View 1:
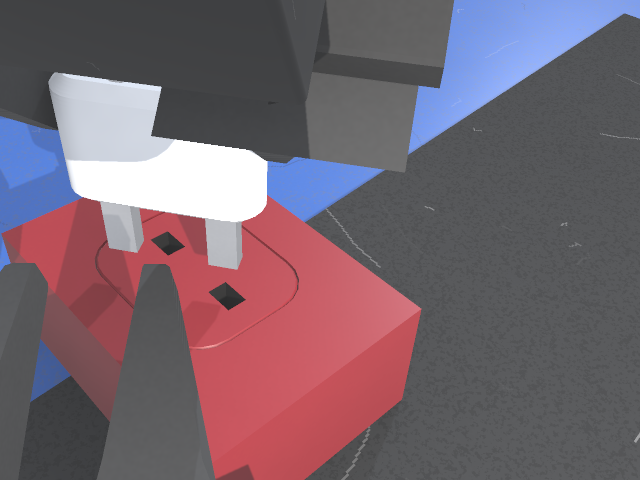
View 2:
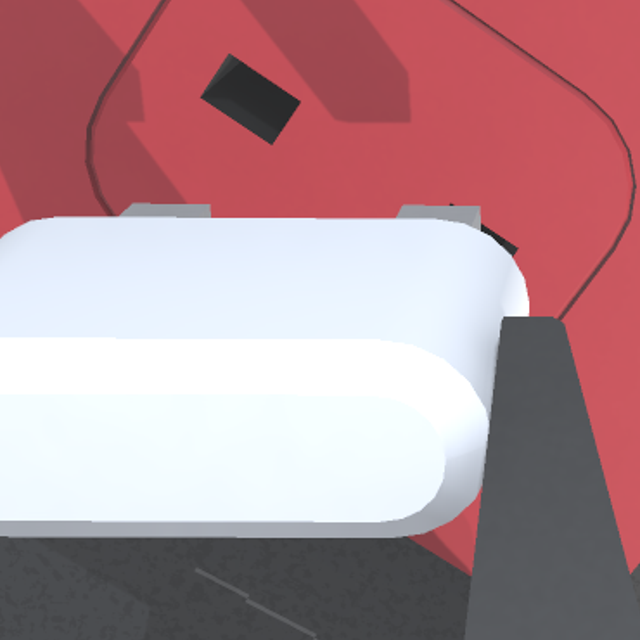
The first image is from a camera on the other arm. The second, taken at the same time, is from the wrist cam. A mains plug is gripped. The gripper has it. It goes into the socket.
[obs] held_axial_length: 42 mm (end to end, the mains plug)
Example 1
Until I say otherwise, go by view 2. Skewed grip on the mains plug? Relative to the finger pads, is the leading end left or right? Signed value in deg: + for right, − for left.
-1

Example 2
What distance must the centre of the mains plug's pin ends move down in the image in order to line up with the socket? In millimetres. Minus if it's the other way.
-2.6

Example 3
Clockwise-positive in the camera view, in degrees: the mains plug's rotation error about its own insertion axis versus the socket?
-36°

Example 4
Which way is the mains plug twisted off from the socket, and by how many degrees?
Counterclockwise, 36°

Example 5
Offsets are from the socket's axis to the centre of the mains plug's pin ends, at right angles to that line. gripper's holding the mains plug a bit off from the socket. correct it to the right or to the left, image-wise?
to the right
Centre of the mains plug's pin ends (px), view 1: (175, 254)
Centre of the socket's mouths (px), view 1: (196, 268)
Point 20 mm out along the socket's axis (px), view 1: (190, 198)
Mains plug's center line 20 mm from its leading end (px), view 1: (167, 179)
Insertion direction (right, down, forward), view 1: [-0.05, 0.74, 0.66]
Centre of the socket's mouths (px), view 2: (362, 174)
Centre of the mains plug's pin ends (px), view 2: (309, 225)
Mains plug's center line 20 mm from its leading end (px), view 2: (246, 316)
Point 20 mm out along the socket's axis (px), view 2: (310, 252)
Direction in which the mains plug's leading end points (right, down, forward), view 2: [-0.01, -0.34, 0.94]
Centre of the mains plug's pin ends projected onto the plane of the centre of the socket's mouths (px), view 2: (325, 203)
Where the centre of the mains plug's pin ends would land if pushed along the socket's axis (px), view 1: (178, 274)

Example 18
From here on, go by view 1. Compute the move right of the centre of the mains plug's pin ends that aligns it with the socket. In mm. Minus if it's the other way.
4.1
